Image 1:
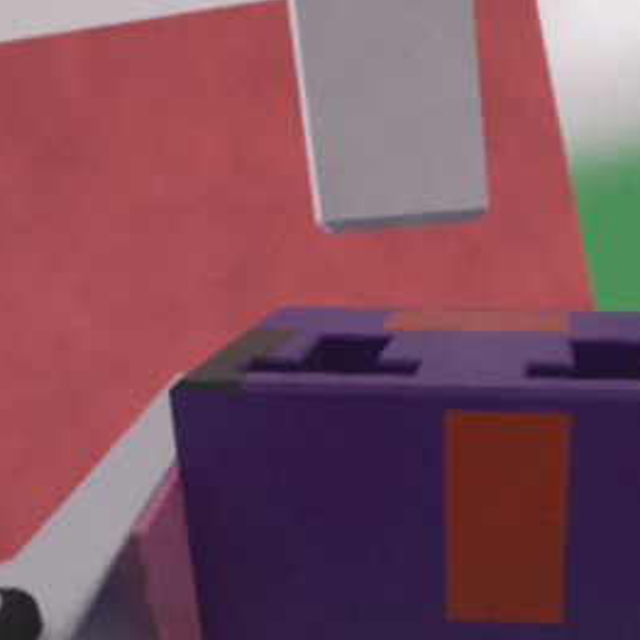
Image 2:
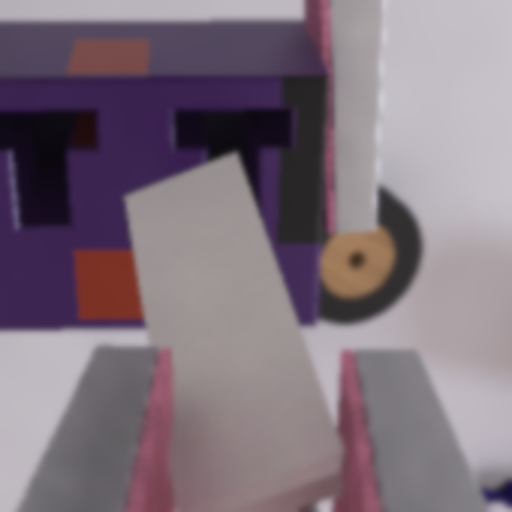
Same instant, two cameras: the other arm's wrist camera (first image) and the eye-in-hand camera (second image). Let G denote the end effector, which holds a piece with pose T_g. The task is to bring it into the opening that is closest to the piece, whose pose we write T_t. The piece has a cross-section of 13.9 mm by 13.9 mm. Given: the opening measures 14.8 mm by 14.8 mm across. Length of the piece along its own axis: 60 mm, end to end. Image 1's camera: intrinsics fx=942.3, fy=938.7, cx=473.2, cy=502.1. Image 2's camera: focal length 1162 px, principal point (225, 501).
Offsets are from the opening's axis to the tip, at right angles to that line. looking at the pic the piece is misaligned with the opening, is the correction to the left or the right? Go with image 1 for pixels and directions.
to the left

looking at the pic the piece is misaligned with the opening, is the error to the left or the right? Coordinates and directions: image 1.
to the right

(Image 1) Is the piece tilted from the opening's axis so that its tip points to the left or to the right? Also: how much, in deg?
4° right

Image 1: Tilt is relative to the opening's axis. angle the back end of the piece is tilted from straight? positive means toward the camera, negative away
-6°

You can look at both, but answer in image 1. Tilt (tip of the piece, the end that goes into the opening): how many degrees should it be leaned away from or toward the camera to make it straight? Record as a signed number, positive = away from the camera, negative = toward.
6°

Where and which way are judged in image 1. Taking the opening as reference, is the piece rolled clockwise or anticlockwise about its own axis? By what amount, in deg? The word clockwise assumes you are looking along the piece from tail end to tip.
20° anticlockwise

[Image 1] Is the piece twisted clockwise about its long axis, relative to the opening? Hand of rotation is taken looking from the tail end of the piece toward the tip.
No

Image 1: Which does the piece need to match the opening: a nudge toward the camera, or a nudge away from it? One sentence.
It needs a nudge toward the camera.

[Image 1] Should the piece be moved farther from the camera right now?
No
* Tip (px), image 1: (392, 228)
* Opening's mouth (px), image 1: (341, 352)
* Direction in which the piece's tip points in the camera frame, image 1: [0.08, 0.95, 0.28]
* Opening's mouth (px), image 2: (233, 169)
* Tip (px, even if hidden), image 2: (199, 222)
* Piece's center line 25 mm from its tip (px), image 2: (228, 327)
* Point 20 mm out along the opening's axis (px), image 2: (241, 225)
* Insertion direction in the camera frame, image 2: [-0.04, -0.55, 0.83]
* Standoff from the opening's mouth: 10.6 mm
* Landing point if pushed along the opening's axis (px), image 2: (197, 192)
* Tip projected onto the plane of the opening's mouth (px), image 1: (395, 345)

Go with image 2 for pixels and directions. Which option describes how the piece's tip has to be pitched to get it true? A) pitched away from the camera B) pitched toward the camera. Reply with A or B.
A

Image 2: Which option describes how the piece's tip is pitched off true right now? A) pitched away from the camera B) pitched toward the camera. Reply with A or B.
B
